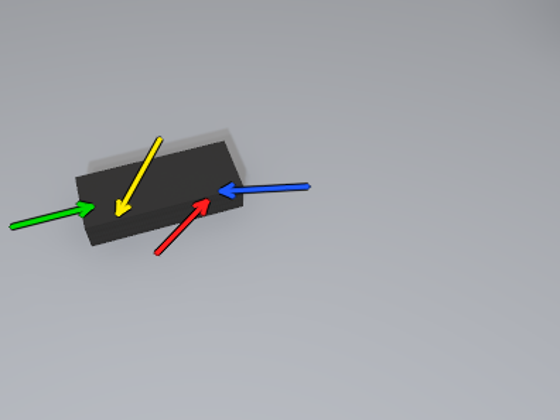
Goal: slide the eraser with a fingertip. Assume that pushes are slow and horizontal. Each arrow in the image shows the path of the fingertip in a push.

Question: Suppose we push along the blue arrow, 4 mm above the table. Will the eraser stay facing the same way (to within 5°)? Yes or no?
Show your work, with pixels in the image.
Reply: The push goes from (307, 186) to (221, 191).
In the image, it goes mostly left.
The center of mass is at (160, 192).
The push's line passes through the center of mass.
Pushing left, through the center of mass, slides it with almost no turn.
Answer: Yes
